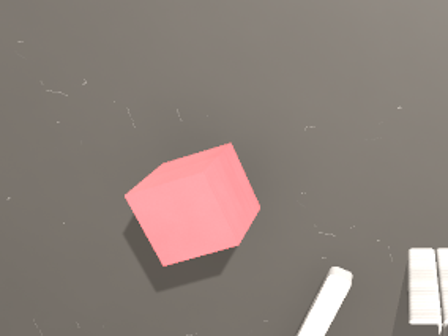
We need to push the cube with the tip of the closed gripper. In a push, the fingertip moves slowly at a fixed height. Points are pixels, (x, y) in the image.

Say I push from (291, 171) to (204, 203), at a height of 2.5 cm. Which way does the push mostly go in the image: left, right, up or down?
left

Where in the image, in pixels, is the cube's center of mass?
(198, 202)

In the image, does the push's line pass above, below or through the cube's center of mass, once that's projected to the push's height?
Through it

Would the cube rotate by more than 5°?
No
